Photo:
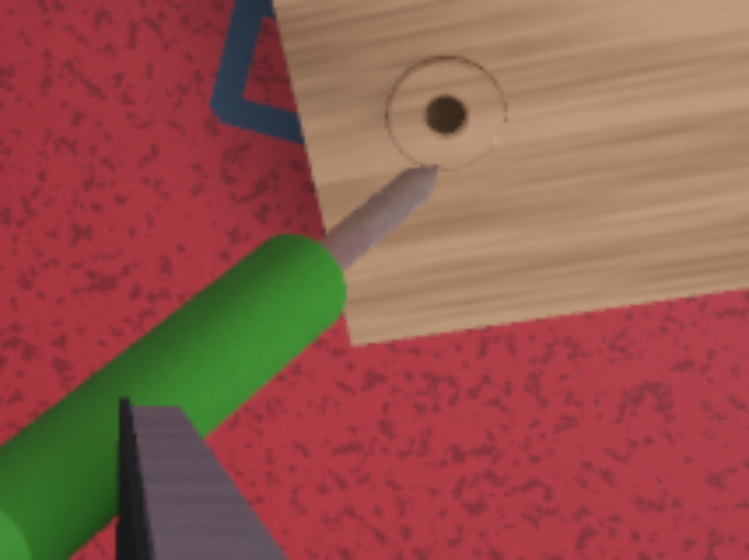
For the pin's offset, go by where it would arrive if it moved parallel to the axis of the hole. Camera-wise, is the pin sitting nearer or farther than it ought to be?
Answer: farther
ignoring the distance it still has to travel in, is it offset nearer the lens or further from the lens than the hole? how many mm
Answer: further from the lens, 2.8 mm
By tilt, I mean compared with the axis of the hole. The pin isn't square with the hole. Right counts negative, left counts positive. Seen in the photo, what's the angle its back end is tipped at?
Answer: 19°
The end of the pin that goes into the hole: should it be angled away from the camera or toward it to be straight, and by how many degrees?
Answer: Away from the camera, 5°
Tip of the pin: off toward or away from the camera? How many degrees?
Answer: Toward, 5°
